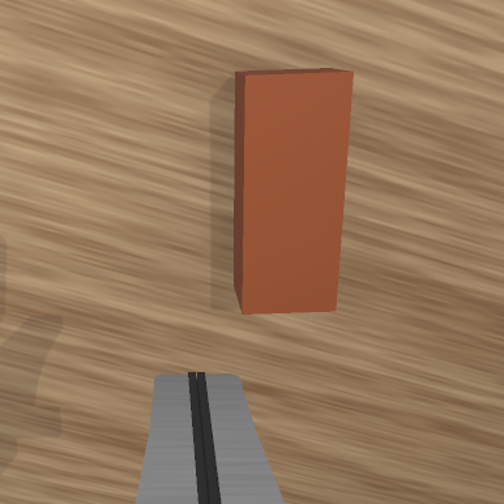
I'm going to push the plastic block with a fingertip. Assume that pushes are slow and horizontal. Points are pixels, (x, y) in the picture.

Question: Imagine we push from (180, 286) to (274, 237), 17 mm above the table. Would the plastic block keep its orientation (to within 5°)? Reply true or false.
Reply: false
